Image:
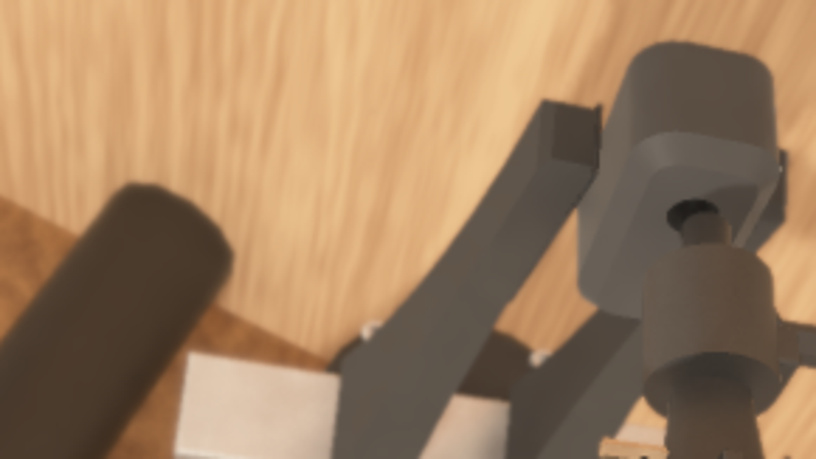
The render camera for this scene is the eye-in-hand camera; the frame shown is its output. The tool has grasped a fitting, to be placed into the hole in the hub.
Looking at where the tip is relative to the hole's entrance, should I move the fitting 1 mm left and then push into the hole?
Yes. It's already straight, so go ahead.

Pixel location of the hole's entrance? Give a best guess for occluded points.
[693, 216]

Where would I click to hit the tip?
[705, 227]

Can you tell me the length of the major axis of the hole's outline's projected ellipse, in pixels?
55

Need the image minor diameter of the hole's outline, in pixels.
35

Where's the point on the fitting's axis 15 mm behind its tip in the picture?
[709, 337]

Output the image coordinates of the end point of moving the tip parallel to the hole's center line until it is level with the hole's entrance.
[705, 216]

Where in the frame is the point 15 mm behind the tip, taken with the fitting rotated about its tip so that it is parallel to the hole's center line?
[709, 337]
